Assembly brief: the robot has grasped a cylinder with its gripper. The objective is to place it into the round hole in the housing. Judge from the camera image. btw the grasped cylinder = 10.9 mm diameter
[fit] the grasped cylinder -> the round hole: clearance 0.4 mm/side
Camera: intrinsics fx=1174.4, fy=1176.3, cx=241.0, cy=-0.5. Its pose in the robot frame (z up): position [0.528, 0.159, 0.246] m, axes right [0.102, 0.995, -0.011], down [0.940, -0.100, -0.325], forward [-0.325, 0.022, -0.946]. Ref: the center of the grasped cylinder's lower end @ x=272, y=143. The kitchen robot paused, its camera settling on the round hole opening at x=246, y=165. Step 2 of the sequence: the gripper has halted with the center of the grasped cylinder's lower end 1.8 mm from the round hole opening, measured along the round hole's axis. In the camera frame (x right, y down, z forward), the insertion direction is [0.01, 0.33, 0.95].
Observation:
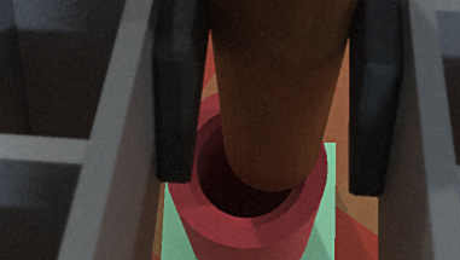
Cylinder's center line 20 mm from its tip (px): x=275, y=101
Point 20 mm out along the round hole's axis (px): x=245, y=126
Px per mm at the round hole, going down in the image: 8.6
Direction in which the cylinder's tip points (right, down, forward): [0.01, 0.33, 0.95]
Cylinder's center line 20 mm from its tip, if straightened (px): x=275, y=101
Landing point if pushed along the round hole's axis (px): x=272, y=147
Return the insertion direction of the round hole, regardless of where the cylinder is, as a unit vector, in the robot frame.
[0.00, 0.00, -1.00]
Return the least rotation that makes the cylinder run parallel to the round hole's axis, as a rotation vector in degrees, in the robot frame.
[0, 0, 0]
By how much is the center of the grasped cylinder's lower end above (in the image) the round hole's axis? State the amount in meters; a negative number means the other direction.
0.0021
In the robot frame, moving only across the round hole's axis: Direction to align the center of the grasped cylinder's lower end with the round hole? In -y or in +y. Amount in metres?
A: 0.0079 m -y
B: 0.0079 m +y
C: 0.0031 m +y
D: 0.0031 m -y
D
